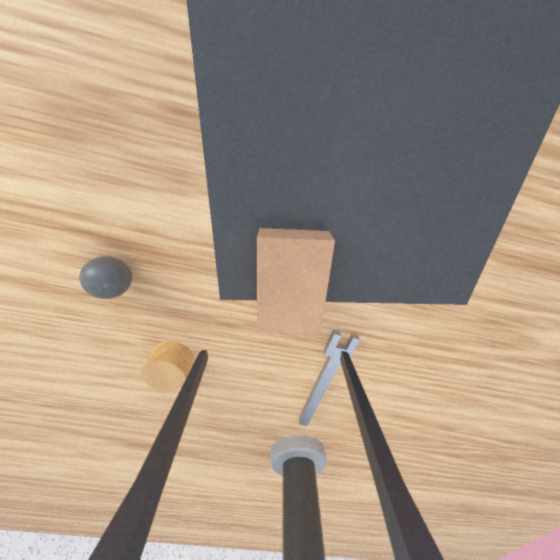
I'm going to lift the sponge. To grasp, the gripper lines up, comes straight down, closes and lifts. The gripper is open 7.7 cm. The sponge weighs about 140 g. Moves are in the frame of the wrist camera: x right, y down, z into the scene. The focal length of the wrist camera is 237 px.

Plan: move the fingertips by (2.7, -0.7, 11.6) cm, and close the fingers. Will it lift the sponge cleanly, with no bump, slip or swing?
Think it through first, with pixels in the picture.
Open fingertips: (266, 313) and (338, 314)
Their height above the table: 0.8 cm
Way in: a finger hits the sponge at (262, 327).
Answer: No
